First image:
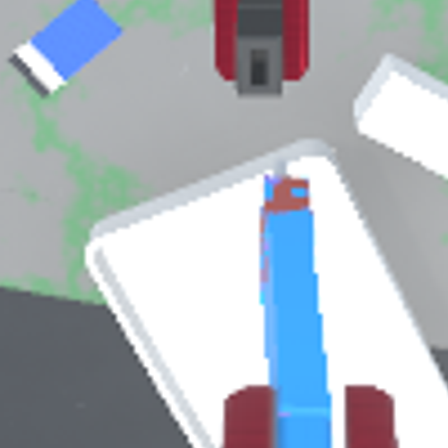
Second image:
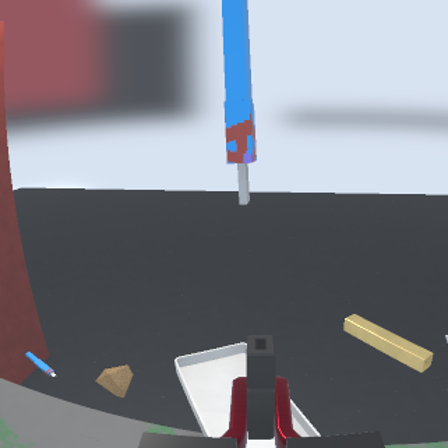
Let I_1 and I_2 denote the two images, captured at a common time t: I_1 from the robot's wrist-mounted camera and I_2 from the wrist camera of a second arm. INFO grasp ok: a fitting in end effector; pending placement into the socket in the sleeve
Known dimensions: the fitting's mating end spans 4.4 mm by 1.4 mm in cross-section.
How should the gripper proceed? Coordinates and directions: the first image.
Tilt the fitting's back end 3° to the left, pivoting on its tip. Turn it 5° anticlockwise, as seen from its back end. Shift the fitting 3.0 mm to the left and 1.7 mm away from the viewer. Then guide it straight in.
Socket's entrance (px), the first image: [258, 67]
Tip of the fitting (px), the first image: [280, 176]
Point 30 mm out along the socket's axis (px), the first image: [251, 189]
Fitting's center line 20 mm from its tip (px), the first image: [288, 280]
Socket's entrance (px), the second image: [260, 343]
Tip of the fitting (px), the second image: [244, 202]
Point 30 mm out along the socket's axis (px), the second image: [261, 200]
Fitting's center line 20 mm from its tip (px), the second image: [239, 94]
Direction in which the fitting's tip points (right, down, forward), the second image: [0.05, 0.99, 0.12]
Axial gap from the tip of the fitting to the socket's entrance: 29.8 mm
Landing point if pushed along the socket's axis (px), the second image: [245, 347]
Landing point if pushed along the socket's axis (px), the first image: [282, 56]
